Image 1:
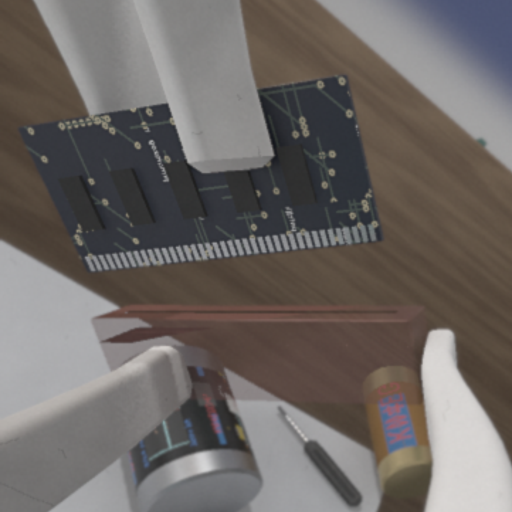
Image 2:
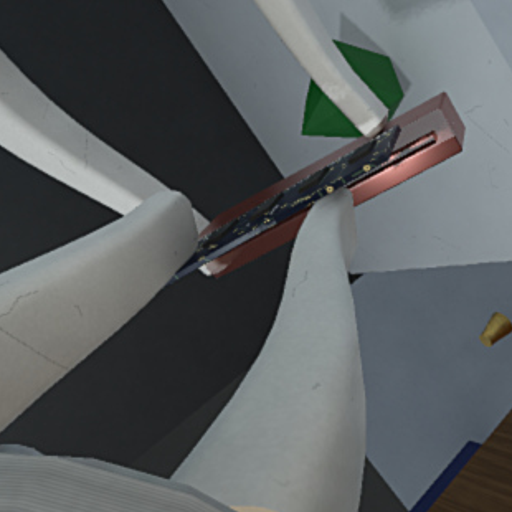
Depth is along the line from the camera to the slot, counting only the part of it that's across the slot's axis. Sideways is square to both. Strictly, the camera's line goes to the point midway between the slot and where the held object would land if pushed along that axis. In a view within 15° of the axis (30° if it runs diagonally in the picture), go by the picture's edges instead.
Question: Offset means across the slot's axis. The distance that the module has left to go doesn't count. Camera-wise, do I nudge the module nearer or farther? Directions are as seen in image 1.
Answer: farther
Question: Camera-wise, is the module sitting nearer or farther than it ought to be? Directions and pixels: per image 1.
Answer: nearer
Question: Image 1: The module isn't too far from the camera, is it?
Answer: No, it isn't.
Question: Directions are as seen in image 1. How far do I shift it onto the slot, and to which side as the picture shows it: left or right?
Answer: 3 mm to the right
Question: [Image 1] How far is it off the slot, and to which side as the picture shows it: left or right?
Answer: 3 mm to the left
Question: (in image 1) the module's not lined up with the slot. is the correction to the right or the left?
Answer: to the right
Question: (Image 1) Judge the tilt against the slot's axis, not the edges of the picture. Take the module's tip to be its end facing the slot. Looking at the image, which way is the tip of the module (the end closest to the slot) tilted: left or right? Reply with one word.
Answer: right
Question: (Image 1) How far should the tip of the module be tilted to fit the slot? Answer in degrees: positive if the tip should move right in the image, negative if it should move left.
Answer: -5.0°
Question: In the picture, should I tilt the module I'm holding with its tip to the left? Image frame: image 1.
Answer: Yes
